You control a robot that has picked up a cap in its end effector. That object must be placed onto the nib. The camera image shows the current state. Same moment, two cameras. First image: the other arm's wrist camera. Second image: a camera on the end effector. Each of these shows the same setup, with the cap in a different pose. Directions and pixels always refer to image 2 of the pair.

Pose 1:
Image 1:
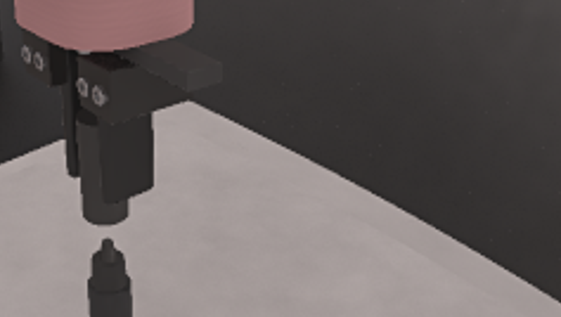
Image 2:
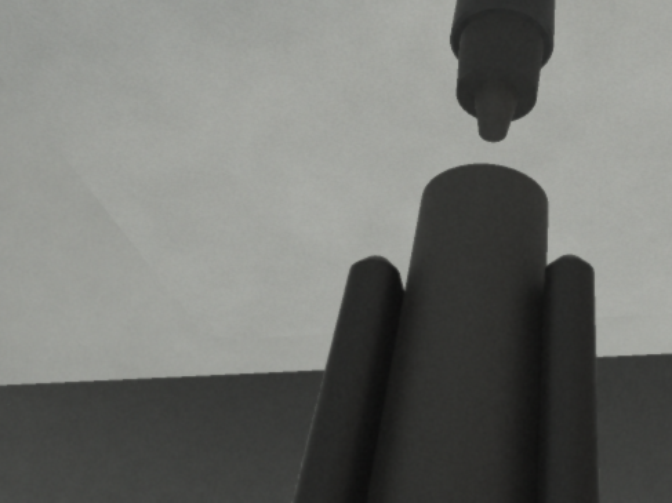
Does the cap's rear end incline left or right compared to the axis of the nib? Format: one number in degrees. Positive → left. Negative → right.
0

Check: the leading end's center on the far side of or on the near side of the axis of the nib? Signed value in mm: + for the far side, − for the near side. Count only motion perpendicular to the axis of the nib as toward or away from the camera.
0.0

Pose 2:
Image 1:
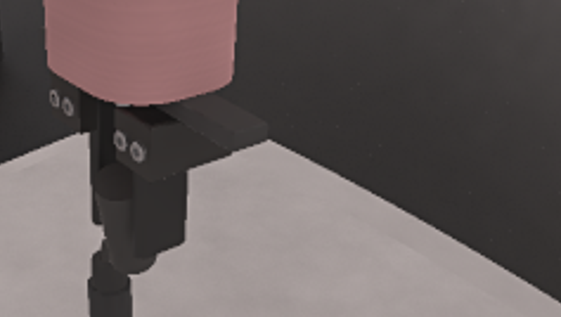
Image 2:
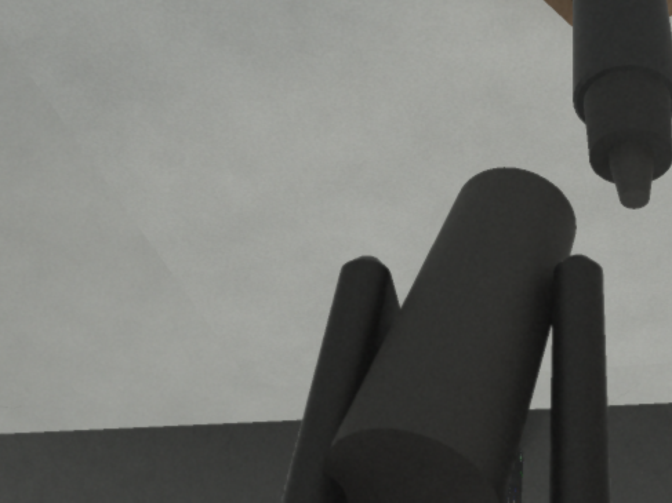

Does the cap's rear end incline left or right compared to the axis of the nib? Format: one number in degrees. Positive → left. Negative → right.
10

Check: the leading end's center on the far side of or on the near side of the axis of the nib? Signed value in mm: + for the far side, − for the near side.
0.5

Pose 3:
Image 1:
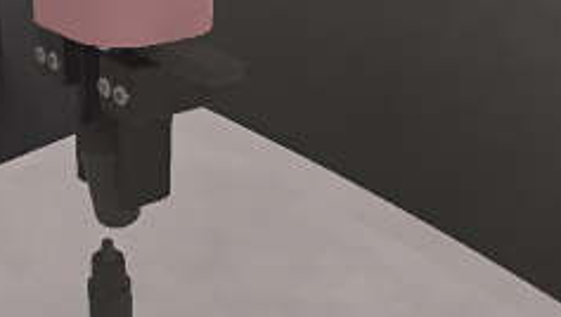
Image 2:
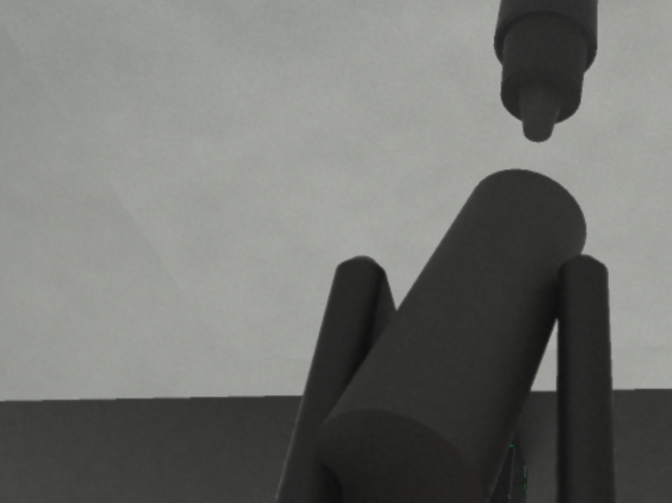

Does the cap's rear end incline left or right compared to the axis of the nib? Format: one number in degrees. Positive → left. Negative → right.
14

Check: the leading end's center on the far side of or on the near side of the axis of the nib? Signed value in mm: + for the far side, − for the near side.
4.6

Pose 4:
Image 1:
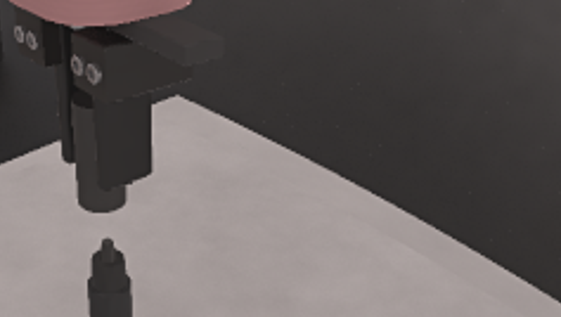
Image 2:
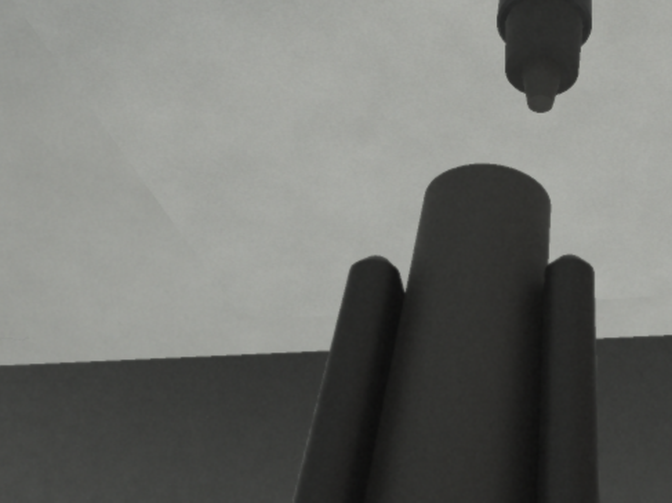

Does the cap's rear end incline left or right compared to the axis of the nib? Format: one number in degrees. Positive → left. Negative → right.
1

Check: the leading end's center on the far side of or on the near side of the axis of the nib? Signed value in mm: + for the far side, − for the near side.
-4.1

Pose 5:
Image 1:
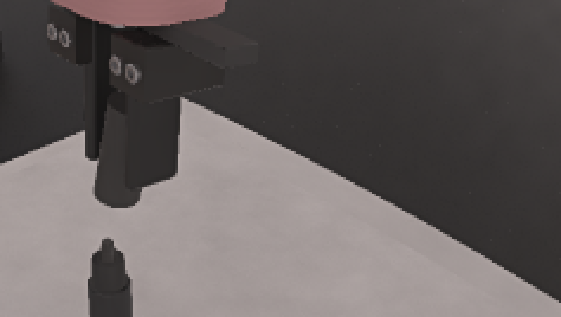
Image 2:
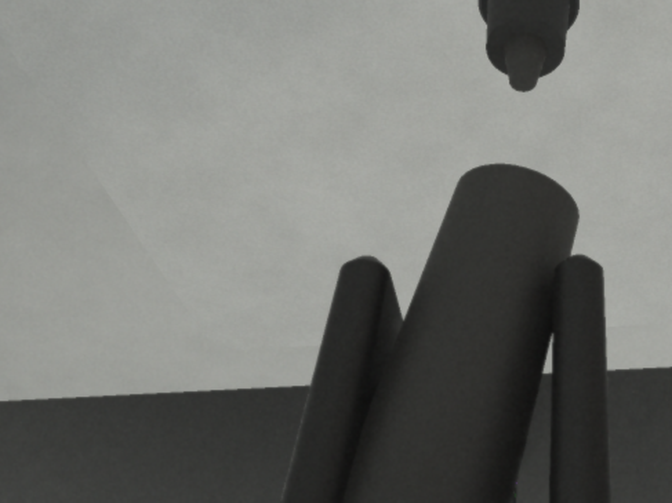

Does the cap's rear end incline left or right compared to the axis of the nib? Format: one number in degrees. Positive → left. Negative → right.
11

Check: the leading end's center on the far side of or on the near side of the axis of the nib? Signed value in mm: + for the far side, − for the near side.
4.8

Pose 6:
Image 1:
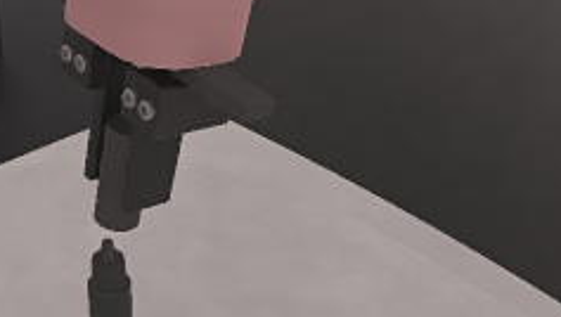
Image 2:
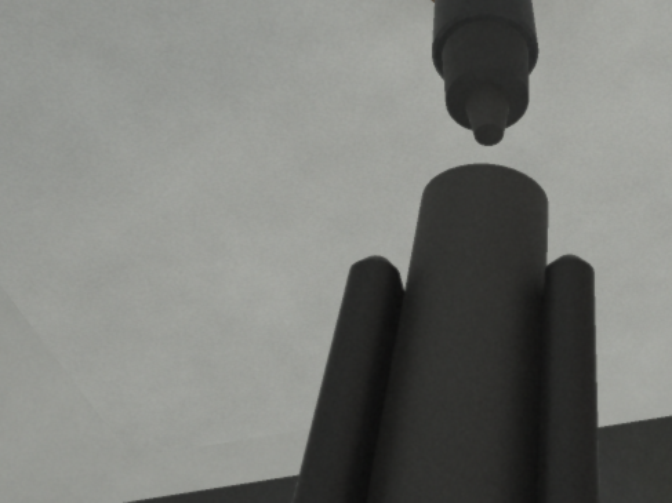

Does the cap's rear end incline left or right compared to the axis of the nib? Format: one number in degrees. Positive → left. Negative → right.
6

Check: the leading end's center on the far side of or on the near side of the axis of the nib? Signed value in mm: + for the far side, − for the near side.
3.8
